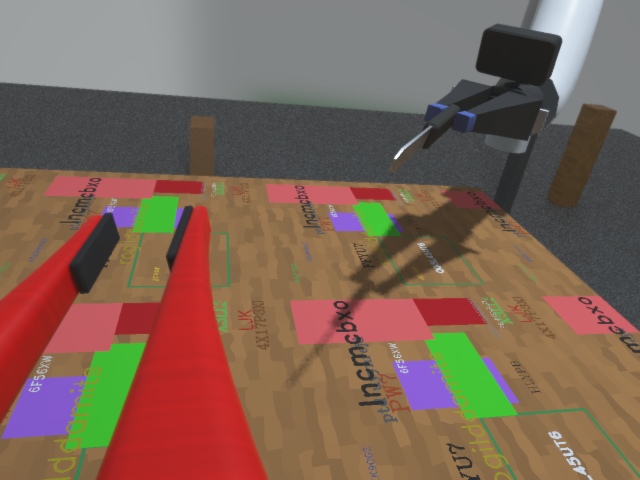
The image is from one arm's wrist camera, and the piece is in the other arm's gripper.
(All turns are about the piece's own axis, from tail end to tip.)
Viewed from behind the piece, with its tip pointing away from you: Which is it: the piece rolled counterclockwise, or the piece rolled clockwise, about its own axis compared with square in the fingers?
counterclockwise
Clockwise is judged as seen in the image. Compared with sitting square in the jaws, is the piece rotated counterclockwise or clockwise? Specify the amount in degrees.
13° clockwise
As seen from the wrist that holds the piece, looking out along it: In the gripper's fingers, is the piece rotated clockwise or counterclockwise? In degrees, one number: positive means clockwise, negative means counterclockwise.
-13
